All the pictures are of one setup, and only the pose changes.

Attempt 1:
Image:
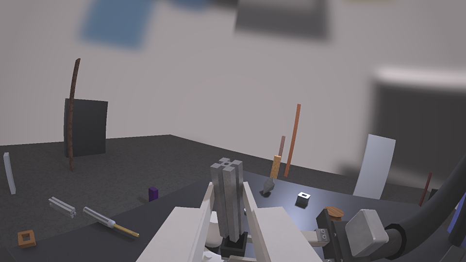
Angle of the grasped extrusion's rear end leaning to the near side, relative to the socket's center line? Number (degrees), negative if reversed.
-11

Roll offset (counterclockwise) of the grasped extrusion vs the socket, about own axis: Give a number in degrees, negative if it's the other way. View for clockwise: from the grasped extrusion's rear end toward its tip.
-21

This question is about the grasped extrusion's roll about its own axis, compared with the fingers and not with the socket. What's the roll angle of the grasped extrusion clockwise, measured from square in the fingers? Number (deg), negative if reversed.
+32
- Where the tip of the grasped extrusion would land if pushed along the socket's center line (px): (232,238)
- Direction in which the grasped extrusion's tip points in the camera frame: [0.06, 0.96, 0.27]

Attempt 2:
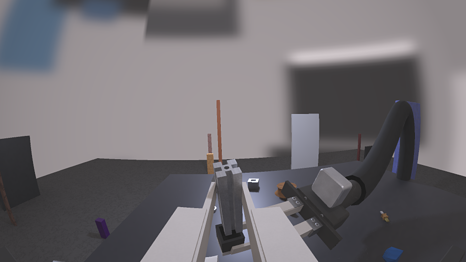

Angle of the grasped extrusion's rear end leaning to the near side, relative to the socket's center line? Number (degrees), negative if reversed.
0

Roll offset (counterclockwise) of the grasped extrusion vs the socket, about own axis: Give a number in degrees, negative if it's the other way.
-3

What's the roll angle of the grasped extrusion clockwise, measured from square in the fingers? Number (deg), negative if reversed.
-15
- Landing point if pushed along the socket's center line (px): (231,230)
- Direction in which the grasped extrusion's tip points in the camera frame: [0.05, 0.90, 0.43]

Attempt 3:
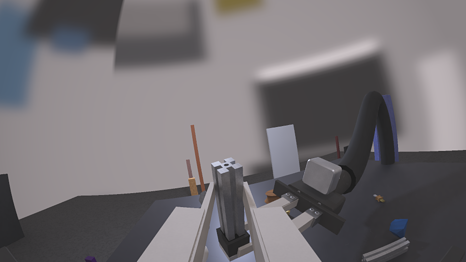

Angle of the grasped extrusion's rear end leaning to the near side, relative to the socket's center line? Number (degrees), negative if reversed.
0

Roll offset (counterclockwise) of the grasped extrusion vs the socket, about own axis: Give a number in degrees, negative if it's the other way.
0

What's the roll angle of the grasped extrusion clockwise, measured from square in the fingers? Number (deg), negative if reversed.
-28
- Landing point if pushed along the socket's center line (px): (232,232)
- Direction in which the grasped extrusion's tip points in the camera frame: [0.07, 0.95, 0.31]
